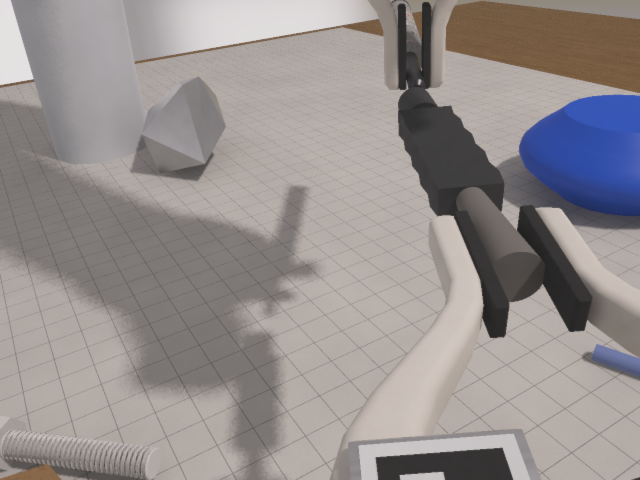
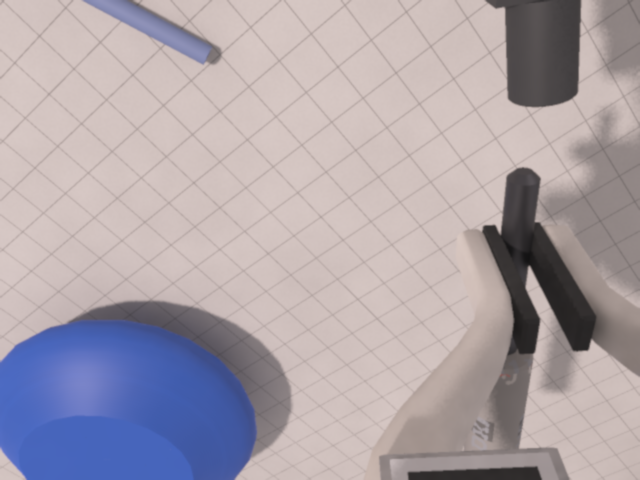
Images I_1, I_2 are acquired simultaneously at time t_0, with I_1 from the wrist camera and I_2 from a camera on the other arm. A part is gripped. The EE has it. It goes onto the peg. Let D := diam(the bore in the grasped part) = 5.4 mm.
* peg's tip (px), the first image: [417, 88]
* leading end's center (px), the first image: [414, 103]
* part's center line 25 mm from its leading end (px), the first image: [433, 136]
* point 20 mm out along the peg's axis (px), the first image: [422, 111]
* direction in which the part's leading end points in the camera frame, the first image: [-0.05, -0.51, 0.86]
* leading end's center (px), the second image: [542, 95]
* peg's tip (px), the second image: [524, 171]
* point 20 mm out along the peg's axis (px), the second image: [540, 34]
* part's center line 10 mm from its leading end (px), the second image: [542, 23]
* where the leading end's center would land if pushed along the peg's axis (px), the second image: [532, 168]
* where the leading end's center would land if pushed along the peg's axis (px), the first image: [412, 91]

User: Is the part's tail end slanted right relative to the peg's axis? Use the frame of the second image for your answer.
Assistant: no

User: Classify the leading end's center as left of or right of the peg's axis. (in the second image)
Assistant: right

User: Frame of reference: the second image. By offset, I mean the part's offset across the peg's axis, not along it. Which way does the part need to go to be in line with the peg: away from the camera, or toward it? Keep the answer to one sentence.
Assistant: It needs to go toward the camera.

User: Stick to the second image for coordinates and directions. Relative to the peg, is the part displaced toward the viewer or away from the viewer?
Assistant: Away from the viewer
